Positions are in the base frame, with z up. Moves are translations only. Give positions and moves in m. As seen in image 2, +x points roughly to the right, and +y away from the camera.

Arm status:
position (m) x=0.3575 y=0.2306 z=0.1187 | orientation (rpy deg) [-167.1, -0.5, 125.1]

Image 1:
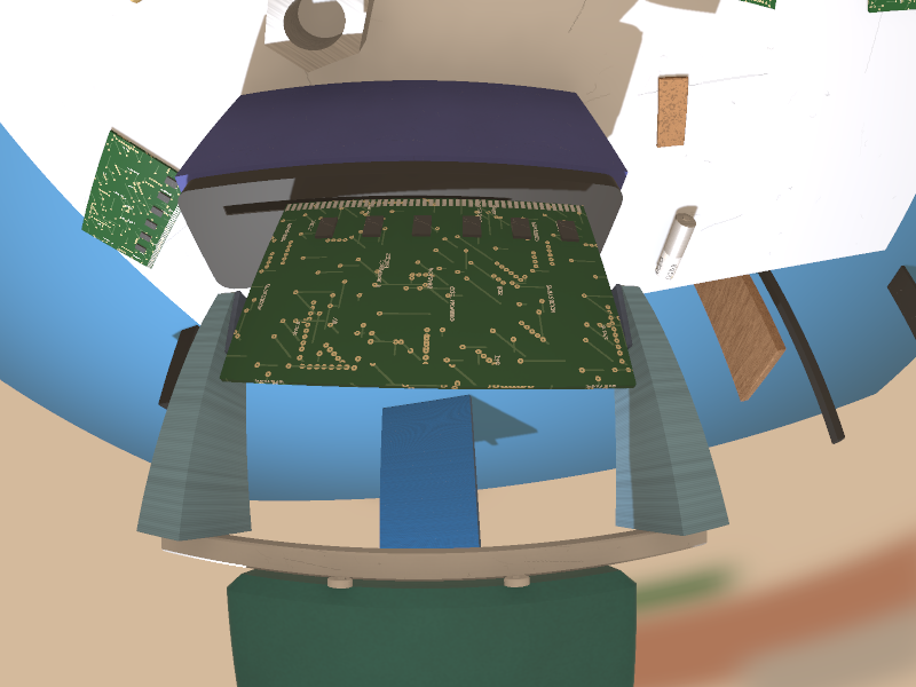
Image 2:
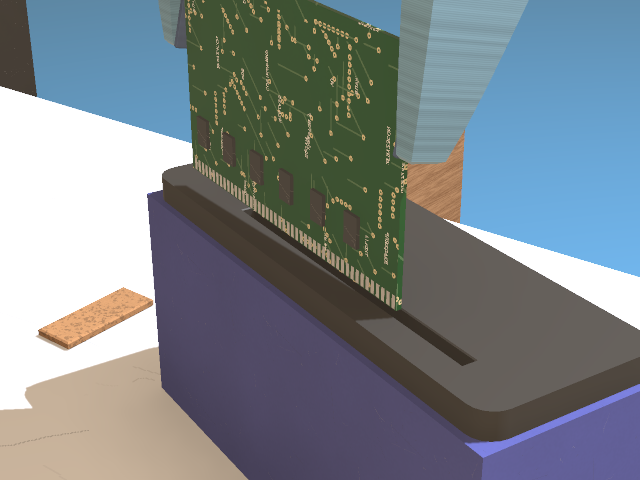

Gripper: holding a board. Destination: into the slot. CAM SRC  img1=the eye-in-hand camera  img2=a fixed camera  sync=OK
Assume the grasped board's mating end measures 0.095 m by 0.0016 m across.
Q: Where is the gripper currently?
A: x=0.3575 y=0.2306 z=0.1187

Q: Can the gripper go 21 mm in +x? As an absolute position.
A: x=0.3785 y=0.2306 z=0.1187
